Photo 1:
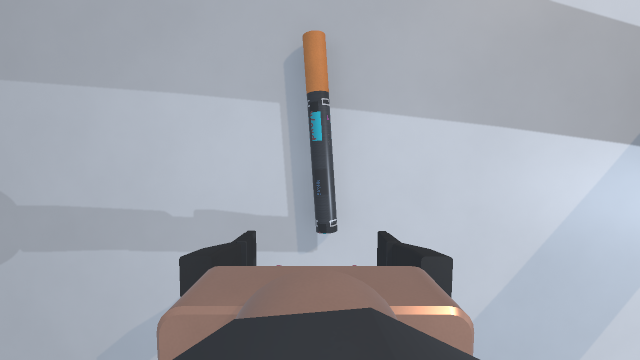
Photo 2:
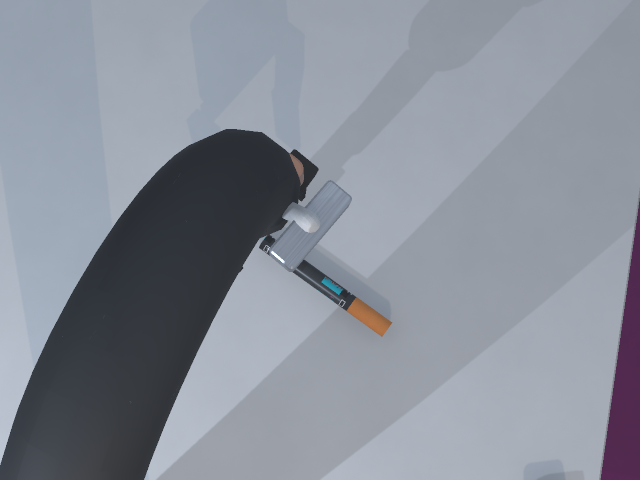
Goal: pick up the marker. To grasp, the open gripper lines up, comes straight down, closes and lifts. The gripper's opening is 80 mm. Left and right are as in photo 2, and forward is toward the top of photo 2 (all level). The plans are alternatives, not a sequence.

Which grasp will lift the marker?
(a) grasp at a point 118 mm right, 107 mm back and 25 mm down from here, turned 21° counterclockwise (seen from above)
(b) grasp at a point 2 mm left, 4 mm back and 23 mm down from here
(b)

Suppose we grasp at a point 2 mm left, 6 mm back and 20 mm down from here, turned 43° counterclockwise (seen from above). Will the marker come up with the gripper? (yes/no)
no

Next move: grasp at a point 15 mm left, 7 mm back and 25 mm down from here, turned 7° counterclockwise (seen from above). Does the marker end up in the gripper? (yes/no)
no

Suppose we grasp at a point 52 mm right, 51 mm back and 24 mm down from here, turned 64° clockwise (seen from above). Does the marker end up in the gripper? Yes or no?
No

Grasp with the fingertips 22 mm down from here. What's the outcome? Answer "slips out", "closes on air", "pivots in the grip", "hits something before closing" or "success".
success

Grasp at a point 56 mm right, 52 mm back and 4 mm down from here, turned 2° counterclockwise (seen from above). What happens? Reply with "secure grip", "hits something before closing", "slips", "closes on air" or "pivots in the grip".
closes on air
